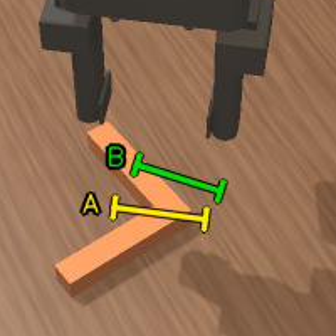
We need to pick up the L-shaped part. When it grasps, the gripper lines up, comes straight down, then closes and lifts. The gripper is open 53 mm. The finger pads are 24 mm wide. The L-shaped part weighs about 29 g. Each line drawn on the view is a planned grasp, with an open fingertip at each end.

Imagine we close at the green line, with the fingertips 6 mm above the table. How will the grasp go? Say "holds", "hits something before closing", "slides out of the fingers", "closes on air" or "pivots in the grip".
hits something before closing
